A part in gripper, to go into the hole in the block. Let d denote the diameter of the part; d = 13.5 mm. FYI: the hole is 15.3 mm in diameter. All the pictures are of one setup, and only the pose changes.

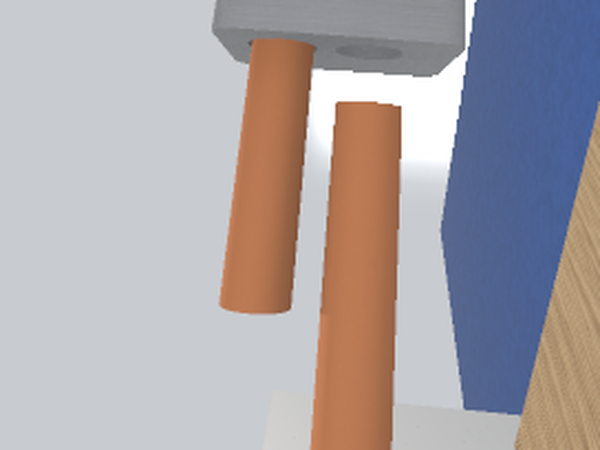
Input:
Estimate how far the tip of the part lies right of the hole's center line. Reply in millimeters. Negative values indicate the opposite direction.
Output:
+0.3
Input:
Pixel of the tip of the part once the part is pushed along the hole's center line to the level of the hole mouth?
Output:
(371, 47)

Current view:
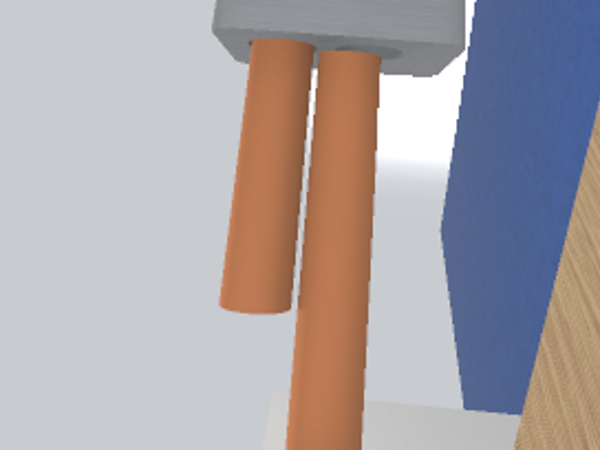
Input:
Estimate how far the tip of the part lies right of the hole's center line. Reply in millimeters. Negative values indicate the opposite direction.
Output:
-4.3
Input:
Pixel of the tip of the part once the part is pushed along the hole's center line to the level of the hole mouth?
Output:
(350, 50)

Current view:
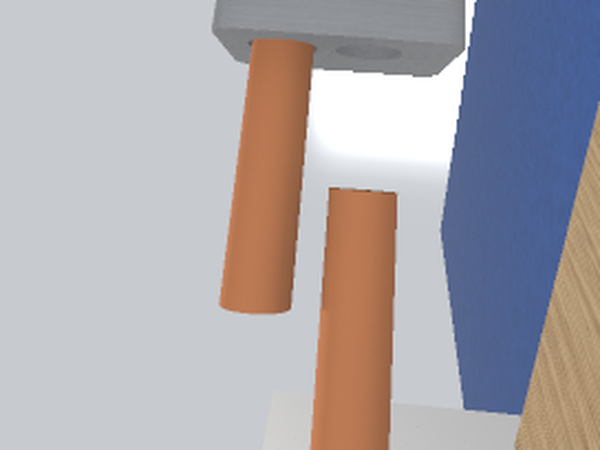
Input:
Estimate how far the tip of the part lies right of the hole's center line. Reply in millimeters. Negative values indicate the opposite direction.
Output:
+0.1
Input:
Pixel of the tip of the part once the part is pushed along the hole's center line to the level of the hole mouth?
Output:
(370, 50)

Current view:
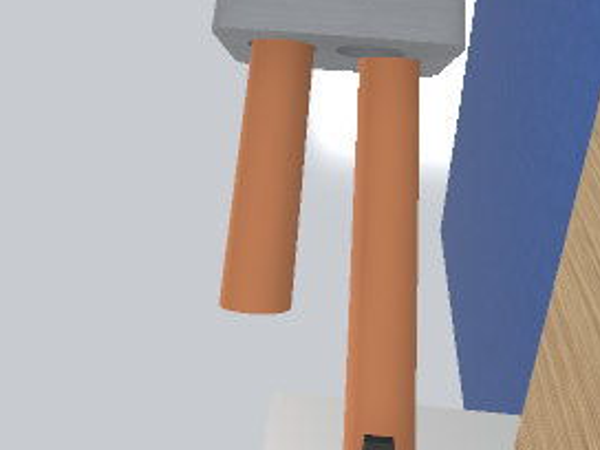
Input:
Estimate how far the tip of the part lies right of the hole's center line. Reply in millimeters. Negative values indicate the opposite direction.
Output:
+4.4
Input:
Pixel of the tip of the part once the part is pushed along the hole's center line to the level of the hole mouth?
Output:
(389, 56)
